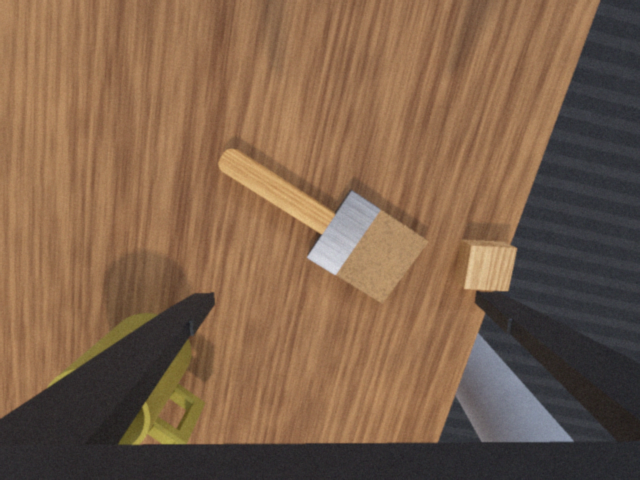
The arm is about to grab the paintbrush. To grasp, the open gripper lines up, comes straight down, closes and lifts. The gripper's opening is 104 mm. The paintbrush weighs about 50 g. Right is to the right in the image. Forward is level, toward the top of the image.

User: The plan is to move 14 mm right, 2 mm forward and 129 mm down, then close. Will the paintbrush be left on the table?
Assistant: No.
